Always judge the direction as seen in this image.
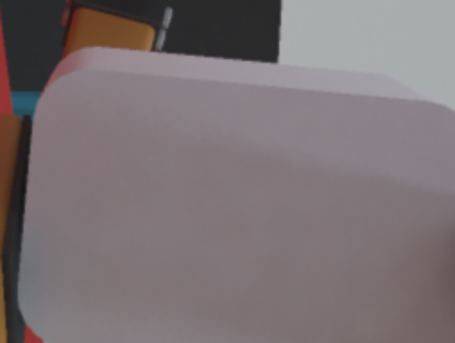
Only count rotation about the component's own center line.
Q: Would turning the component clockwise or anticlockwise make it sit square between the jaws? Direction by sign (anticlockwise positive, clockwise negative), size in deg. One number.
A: 5
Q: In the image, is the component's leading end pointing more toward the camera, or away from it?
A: Away
